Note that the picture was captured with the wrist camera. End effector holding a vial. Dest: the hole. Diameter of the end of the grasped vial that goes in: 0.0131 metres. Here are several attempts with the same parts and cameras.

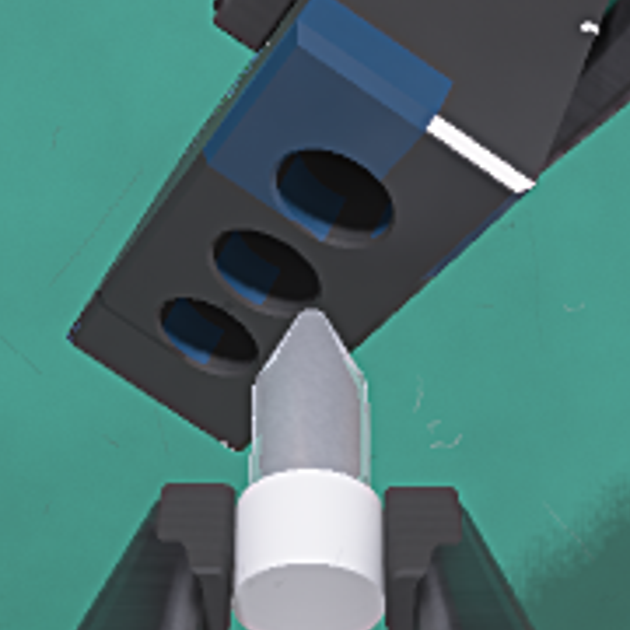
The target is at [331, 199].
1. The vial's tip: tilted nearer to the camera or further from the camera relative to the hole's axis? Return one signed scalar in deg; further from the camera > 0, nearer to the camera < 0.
11.4
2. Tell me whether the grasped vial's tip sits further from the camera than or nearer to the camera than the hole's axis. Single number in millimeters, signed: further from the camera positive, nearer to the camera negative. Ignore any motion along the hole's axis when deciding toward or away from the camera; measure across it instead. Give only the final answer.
15.1
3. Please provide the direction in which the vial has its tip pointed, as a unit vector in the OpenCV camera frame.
[0.00, -0.64, 0.77]
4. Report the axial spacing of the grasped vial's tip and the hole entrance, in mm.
5.3

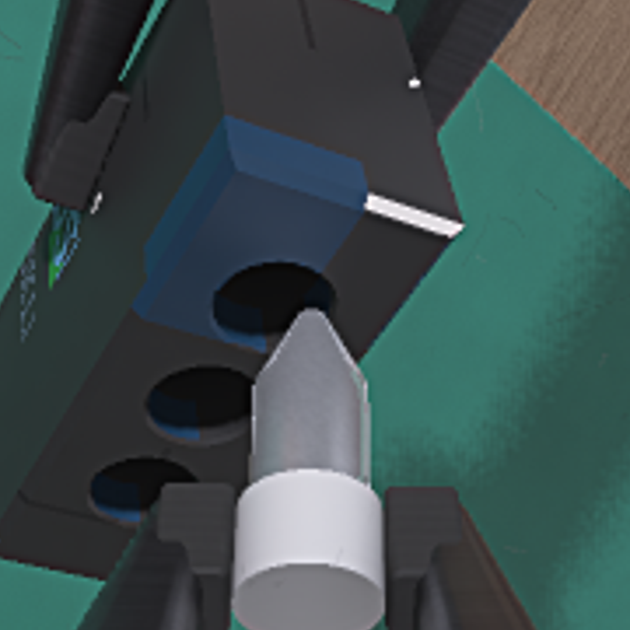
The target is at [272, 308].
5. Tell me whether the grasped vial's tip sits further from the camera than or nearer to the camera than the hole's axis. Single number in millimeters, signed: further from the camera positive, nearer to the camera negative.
2.1
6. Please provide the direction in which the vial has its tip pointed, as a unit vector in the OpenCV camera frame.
[0.00, -0.64, 0.77]
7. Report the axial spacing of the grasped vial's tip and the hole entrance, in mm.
0.7
